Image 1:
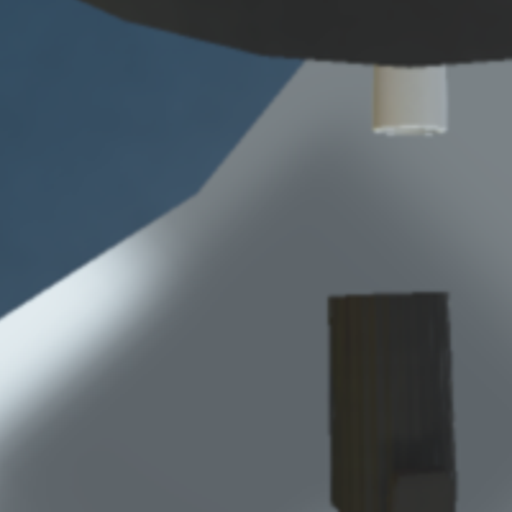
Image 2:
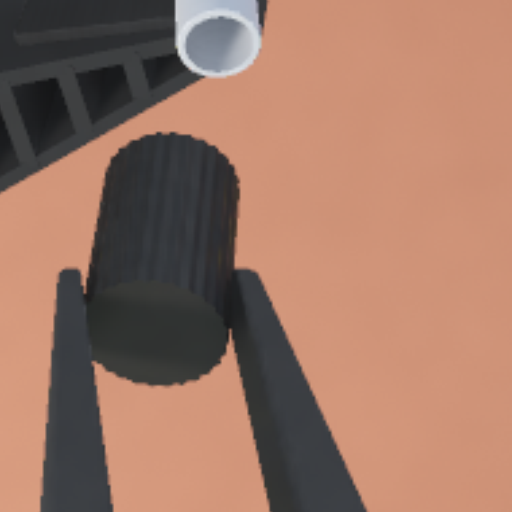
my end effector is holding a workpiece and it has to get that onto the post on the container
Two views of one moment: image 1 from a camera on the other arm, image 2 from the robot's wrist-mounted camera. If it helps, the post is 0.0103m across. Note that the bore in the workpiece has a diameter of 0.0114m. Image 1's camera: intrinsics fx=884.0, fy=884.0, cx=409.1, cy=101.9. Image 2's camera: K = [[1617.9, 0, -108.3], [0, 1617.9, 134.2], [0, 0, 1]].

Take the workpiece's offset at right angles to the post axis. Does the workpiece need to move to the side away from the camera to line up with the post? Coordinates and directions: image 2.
No

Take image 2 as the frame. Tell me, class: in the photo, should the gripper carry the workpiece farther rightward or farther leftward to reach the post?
It should carry it farther rightward.

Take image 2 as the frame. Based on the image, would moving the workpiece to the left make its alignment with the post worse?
Yes

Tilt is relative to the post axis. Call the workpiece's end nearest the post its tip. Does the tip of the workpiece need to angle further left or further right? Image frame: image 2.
Further left

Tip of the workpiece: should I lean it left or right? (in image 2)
Left.

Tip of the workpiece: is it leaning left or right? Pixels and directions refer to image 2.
Right.
